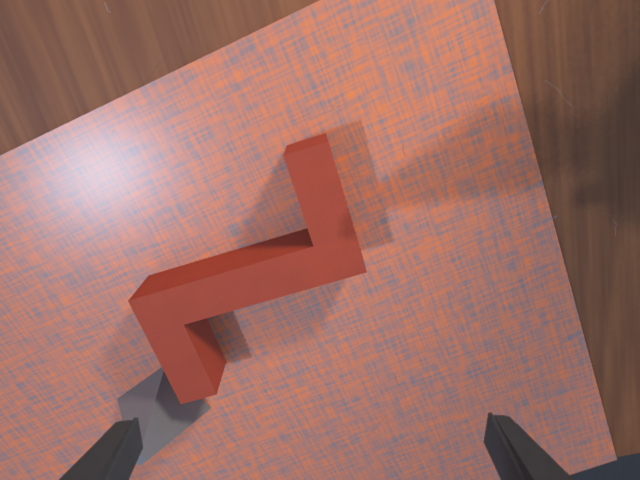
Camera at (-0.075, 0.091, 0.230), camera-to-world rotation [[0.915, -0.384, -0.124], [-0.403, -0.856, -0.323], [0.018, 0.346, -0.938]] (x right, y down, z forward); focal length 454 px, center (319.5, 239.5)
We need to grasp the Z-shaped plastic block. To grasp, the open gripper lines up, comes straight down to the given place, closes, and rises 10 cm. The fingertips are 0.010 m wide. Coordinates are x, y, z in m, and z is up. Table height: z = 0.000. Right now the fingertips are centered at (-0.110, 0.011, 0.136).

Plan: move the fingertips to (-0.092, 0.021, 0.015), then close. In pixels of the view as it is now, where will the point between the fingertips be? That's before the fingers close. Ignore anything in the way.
(336, 225)

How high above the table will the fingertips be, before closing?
0.015 m

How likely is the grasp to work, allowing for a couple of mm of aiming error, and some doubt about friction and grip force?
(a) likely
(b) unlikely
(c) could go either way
a

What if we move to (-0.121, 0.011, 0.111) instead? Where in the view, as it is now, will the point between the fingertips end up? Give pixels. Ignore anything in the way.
(280, 383)

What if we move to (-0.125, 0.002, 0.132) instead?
(277, 462)
